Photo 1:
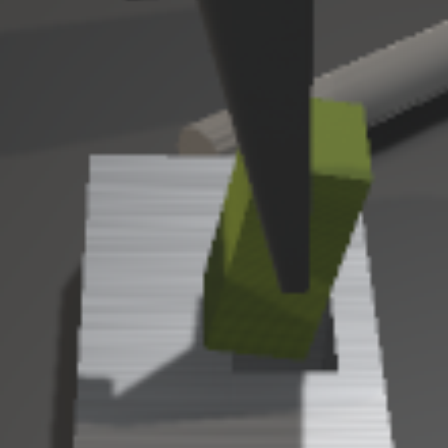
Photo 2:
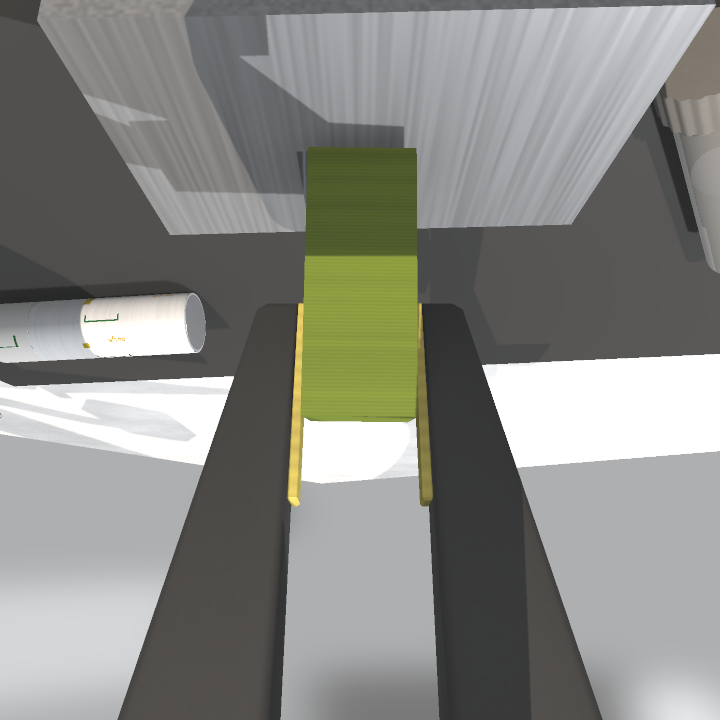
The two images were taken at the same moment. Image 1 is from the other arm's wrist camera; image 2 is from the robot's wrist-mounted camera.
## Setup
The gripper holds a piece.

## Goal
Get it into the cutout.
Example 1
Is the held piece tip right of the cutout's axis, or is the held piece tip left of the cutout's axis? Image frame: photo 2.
Right
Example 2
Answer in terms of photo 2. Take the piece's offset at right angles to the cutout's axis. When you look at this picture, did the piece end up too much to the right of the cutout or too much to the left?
right
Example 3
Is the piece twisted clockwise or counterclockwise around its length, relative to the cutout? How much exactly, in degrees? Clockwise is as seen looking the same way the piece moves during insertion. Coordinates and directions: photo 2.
0.0°
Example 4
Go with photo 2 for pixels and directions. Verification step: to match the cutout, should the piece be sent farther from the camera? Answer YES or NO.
YES
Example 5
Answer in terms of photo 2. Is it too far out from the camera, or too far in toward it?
Too far in toward the camera, 4.9 mm.
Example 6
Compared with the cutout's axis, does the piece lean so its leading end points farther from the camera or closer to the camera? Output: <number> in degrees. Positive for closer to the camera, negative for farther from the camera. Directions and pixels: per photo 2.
9.1
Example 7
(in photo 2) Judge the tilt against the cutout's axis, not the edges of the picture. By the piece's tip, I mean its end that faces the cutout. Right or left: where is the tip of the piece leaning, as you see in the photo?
right
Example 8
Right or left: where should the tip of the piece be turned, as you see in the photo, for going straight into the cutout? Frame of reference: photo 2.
left
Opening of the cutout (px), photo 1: (282, 332)
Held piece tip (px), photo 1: (253, 316)
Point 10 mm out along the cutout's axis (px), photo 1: (286, 291)
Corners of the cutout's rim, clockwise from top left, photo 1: (229, 295), (330, 296), (338, 372), (232, 371)
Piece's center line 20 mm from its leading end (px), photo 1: (280, 234)
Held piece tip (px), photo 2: (362, 173)
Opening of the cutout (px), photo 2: (350, 182)
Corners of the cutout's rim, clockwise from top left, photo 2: (296, 151), (403, 148), (396, 209), (306, 211)
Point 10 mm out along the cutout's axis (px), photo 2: (352, 231)
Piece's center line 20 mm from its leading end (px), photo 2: (360, 287)
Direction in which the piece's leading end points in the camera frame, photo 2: [0.01, -0.99, 0.16]
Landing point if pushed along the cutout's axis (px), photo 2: (361, 164)
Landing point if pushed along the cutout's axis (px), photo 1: (252, 324)
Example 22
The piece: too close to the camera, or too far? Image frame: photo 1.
Too far
